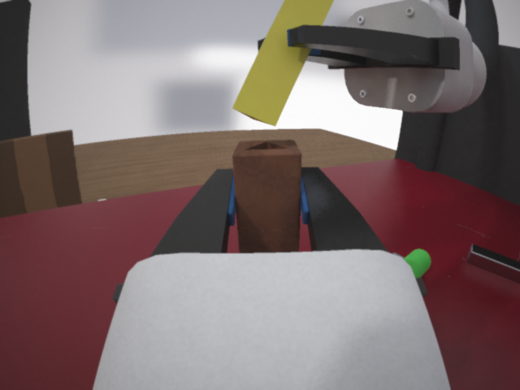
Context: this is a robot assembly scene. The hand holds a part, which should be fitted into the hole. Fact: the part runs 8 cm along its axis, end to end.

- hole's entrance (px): (266, 146)
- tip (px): (253, 118)
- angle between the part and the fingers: 61 degrees
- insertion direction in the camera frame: [0.03, 0.93, 0.37]
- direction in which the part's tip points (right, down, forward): [-0.40, 0.90, 0.17]
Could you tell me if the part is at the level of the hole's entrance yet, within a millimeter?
no
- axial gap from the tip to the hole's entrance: 11.6 mm
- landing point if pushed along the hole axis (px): (254, 147)
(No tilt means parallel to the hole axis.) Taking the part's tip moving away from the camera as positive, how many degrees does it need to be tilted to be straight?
11°
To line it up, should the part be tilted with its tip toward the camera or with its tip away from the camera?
Tilt it 11° with its tip away from the camera.
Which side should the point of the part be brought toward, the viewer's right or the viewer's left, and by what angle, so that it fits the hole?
The viewer's right, 26°
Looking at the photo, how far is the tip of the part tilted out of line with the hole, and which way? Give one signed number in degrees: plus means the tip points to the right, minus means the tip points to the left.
-26°
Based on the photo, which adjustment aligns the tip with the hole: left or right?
right
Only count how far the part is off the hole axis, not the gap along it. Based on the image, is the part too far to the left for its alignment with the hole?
Yes
